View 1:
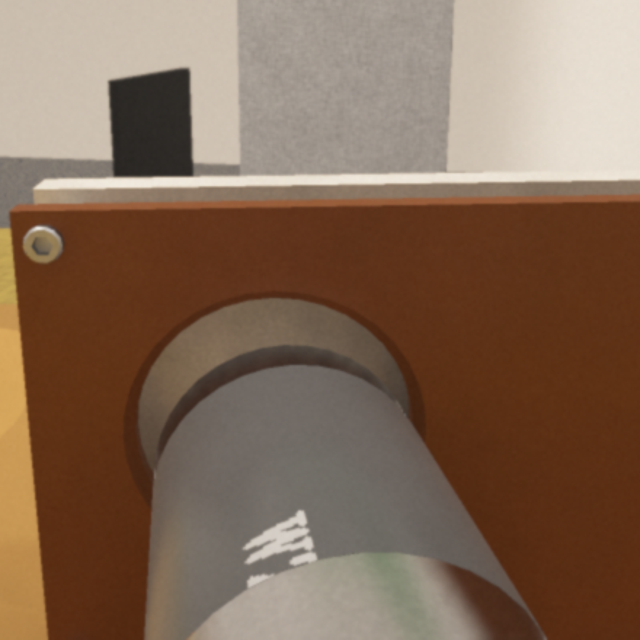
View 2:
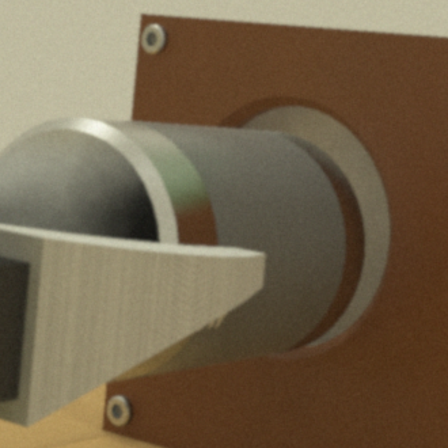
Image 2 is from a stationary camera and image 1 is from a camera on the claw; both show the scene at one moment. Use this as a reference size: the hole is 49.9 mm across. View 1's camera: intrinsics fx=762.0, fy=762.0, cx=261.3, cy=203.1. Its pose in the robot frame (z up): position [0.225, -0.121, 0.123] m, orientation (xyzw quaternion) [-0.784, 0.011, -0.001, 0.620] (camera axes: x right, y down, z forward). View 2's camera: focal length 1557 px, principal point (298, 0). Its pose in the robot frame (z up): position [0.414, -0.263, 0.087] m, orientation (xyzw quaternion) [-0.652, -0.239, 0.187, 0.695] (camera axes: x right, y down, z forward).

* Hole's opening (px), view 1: (275, 434)
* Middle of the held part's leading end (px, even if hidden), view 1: (283, 461)
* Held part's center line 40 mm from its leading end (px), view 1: (328, 633)
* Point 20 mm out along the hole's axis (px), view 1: (280, 503)
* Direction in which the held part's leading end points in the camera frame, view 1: [-0.11, -0.19, 0.98]
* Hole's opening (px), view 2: (281, 226)
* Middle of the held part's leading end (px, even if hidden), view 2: (272, 241)
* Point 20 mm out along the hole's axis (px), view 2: (222, 230)
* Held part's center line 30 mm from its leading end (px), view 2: (191, 245)
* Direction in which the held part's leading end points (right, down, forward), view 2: [0.49, 0.11, 0.86]
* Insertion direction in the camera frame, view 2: [0.57, 0.08, 0.82]
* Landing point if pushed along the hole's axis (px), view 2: (285, 240)
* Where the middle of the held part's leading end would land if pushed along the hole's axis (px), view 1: (282, 447)
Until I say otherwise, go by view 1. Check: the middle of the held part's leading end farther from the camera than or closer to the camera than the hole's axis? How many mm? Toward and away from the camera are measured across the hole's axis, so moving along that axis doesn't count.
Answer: Farther, 2.7 mm
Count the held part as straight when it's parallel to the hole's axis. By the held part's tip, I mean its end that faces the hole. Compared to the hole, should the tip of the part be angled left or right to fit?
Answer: Right.
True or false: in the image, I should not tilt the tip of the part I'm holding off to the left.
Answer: True
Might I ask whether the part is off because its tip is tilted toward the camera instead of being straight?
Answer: No
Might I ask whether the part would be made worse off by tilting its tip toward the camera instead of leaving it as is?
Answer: No
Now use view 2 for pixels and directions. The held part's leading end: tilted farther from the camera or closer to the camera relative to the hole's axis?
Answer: Farther
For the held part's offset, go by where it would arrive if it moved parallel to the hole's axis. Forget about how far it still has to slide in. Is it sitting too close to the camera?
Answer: Yes
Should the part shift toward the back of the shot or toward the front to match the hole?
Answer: Toward the back
